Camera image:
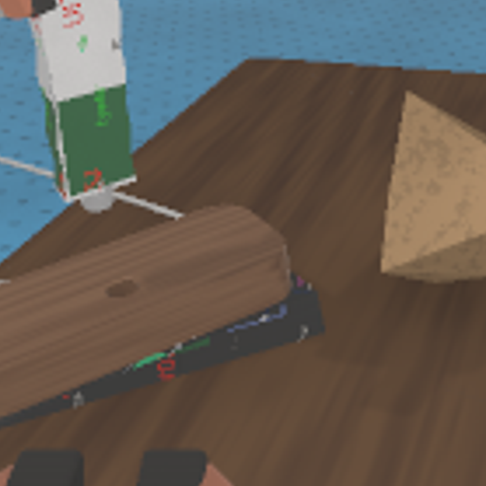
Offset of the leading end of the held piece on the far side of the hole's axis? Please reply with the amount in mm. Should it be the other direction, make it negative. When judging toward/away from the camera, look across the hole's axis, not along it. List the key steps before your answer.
Tip at (97, 202), hole at (122, 287)
Gap along the axis ≈ 24.9 mm
Pushed straight in, it lands at (117, 287)
Its miss has a component of 1.8 px away from the camera
Scale that way ≈ 1.95 px/mm
Offset = 1.8 / 1.95 = 0.9 mm
=> 0.9
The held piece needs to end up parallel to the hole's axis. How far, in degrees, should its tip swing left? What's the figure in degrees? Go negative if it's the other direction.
-5
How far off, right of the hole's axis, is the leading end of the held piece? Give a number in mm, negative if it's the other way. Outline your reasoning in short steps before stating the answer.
Tip at (97, 202), hole at (122, 287)
Gap along the axis ≈ 24.9 mm
Pushed straight in, it lands at (117, 287)
Its miss has a component of 4.3 px left
Scale that way ≈ 3.92 px/mm
Offset = 4.3 / 3.92 = 1.1 mm
=> -1.1
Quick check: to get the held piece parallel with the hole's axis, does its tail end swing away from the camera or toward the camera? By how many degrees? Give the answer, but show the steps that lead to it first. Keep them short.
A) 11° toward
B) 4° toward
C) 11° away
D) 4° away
If it were straight, the held piece would be seen about 65° from end-on
It's seen about 54° from end-on
Its tail end leans 65 - 54 = 11° toward the camera, so its tip points away from the camera
=> C
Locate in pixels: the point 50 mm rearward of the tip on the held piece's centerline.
(75, 19)
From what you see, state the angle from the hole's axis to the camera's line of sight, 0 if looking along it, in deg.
60°
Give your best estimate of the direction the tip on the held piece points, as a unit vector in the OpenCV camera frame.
[0.02, 0.81, 0.59]
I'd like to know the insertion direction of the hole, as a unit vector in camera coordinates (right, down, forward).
[0.14, 0.88, 0.45]
